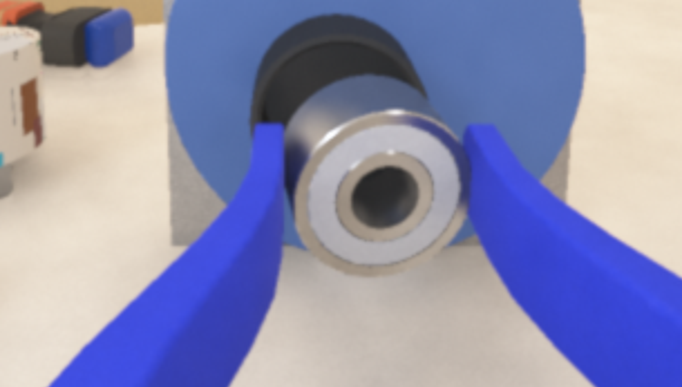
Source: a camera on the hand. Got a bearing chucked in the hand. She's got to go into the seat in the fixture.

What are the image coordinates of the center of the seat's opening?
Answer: [340, 121]

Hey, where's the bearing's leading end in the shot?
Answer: [362, 153]

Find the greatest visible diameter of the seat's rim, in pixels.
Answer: 157 px

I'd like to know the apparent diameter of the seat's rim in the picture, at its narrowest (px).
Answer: 148 px

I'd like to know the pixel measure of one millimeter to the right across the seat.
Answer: 5.1

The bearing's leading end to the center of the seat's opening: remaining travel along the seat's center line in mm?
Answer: 13.2 mm

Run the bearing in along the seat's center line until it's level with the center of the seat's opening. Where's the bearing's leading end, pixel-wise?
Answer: [356, 125]

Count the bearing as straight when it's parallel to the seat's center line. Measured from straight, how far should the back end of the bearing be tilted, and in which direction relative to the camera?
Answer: 6°, toward the camera

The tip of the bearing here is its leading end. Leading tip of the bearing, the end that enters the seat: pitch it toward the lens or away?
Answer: Away

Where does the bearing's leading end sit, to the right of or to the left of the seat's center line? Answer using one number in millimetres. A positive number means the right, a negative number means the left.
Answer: 3.0

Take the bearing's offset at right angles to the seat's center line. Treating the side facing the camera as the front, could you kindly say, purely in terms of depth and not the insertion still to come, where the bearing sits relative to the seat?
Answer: Behind it

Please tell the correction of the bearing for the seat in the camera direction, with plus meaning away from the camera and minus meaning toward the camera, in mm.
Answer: -1.3 mm

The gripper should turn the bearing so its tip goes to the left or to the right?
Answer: So the tip goes to the right.

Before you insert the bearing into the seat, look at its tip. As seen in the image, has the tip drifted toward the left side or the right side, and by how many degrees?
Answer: The left side, 8 degrees

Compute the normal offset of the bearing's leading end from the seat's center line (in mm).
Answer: 3.3 mm
